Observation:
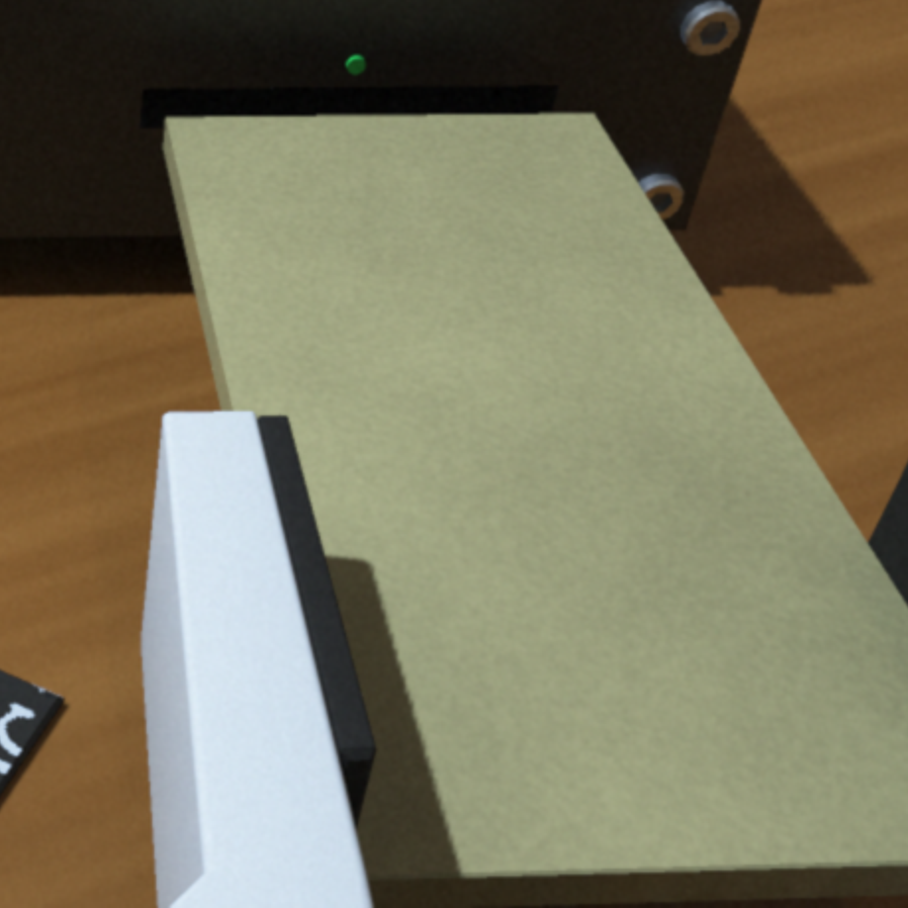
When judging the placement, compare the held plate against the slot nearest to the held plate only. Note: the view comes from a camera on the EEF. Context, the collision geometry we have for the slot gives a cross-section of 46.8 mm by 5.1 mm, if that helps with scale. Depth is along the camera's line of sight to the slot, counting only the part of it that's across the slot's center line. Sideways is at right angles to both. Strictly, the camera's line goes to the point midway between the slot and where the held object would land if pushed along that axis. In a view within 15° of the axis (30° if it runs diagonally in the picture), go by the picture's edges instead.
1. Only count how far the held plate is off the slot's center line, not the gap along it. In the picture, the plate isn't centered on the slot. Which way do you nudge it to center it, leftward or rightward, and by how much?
Leftward, 2 mm

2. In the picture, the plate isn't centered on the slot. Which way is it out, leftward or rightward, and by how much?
Rightward, 2 mm

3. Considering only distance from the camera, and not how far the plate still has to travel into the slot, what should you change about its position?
Move it farther from the camera

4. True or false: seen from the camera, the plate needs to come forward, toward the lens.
False
